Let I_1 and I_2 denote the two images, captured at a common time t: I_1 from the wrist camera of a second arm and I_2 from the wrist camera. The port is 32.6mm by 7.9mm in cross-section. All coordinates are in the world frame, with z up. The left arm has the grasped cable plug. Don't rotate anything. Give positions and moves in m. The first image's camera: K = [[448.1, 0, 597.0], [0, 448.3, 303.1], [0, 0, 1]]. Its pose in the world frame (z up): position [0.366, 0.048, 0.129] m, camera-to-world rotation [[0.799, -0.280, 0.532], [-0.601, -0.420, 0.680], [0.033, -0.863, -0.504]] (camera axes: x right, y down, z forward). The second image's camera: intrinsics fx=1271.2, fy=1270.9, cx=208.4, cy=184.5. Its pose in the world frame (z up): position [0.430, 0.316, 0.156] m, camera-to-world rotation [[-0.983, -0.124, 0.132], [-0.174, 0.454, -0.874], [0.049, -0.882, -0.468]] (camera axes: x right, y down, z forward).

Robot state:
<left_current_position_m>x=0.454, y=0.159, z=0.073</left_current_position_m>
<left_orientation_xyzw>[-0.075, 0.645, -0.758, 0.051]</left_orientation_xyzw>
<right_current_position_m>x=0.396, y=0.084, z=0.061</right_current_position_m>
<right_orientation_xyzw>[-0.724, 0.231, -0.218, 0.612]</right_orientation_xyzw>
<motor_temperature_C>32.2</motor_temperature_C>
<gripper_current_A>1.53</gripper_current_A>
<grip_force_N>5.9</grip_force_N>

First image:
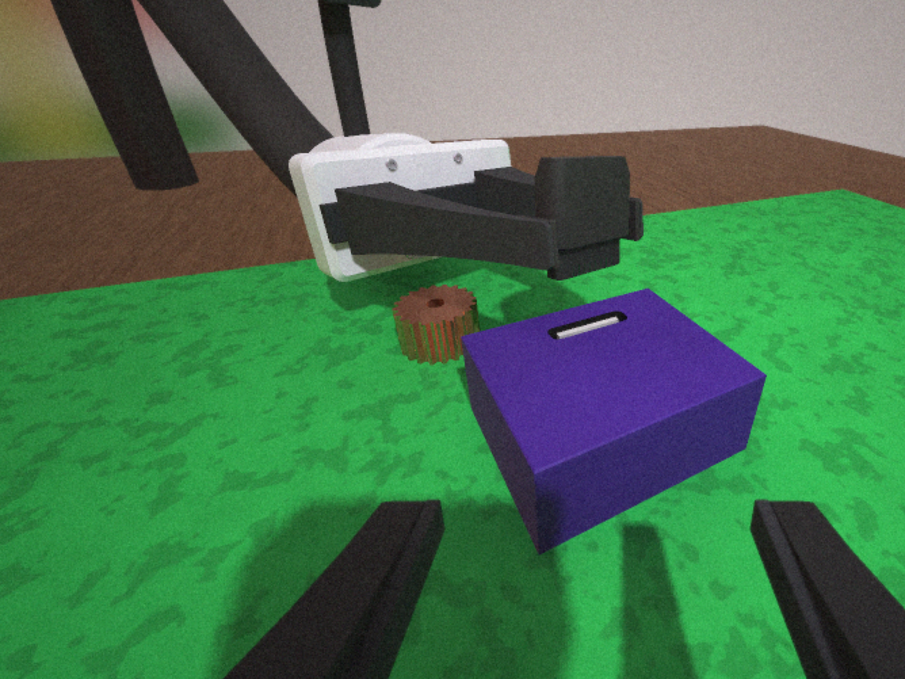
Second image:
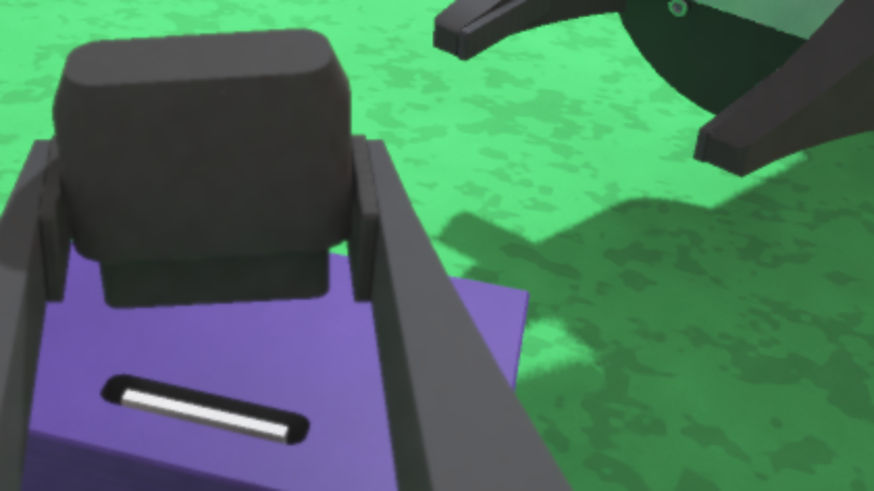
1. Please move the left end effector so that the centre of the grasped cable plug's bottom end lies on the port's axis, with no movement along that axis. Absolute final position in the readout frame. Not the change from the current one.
x=0.455, y=0.158, z=0.073
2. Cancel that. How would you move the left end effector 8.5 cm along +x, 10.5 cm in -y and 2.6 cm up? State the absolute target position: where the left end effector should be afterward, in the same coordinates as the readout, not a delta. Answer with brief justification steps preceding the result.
Now at x=0.454, y=0.159, z=0.073
Move by x=0.085, y=-0.105, z=0.026
x: 0.454 + 0.085 = 0.539
y: 0.159 - 0.105 = 0.054
z: 0.073 + 0.026 = 0.099
=> x=0.539, y=0.054, z=0.099
